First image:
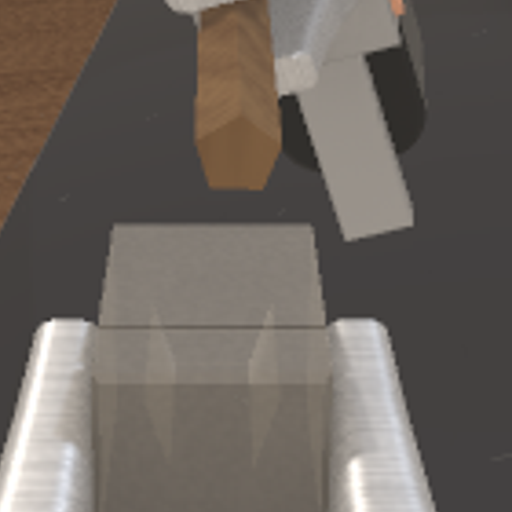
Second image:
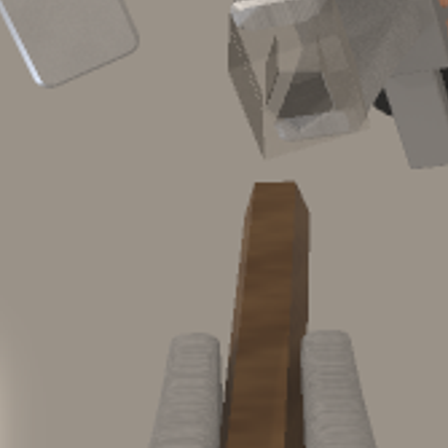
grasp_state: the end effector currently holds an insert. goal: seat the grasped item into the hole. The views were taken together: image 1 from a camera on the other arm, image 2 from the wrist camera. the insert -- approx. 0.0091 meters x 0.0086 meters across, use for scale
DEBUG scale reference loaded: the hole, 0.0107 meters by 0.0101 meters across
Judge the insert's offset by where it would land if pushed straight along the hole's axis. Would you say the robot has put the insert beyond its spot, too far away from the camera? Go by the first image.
No
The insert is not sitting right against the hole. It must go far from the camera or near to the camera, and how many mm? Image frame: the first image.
Far from the camera, by 5.3 mm.
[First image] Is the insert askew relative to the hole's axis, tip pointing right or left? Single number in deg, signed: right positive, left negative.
0.0
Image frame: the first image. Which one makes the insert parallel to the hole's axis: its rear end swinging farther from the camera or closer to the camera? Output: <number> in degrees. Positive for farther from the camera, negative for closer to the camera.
3.7
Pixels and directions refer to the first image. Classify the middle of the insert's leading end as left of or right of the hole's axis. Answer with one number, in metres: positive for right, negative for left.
0.0027
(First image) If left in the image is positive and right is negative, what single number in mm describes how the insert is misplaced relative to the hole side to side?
-2.7 mm
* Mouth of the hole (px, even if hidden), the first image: [212, 316]
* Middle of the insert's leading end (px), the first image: [238, 155]
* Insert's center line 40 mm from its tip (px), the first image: [233, 15]
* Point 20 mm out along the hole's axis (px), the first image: [212, 217]
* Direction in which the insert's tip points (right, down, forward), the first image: [0.03, 0.36, -0.93]
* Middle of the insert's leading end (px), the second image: [276, 205]
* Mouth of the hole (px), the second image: [300, 99]
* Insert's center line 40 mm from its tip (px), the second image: [261, 424]
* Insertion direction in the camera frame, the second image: [-0.04, -0.45, 0.89]
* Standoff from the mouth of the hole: 0.0235 m
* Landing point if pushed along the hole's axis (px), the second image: [273, 123]
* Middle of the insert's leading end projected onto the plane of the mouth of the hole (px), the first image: [242, 262]
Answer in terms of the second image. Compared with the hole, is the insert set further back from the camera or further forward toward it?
Further back
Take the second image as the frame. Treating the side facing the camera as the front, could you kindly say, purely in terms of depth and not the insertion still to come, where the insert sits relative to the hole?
Behind it
